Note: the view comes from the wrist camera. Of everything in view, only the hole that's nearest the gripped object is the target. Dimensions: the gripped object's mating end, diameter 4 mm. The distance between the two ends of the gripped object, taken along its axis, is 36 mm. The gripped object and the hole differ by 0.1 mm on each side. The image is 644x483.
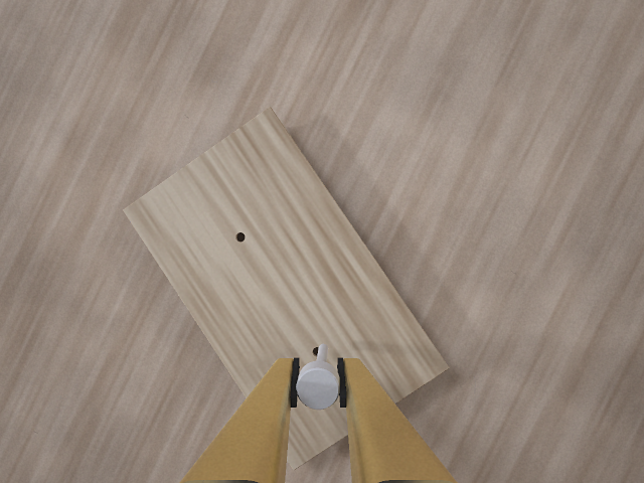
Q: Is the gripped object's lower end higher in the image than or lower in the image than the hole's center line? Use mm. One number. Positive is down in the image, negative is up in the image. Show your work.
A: Leading end at (323, 348), hole at (317, 352)
Gap along the axis ≈ 7.3 mm
Pushed straight in, it lands at (324, 344)
Its miss has a component of 8.1 px up in the image
Scale that way ≈ 2.3 px/mm
Offset = 8.1 / 2.3 = 3.5 mm
Answer: -3.5
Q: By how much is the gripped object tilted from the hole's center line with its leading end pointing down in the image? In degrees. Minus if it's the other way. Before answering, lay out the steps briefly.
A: Leading end at (323, 348)
30 mm back along its center line: (318, 381)
If it were straight, that would be at (319, 372)
The difference has a component of 9.9 px down in the image
At about 3.0 px/mm, that's 9.9 / 3.0 = 3.3 mm
Its back end leans asin(3.3 / 30) = 6° that way, so its leading end points up in the image
Answer: -6
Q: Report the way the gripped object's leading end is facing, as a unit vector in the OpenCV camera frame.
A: [0.07, -0.10, 0.99]
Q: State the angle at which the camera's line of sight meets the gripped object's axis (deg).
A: 21°
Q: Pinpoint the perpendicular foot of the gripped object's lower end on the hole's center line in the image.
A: (316, 356)
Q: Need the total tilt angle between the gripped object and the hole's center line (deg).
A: 6°
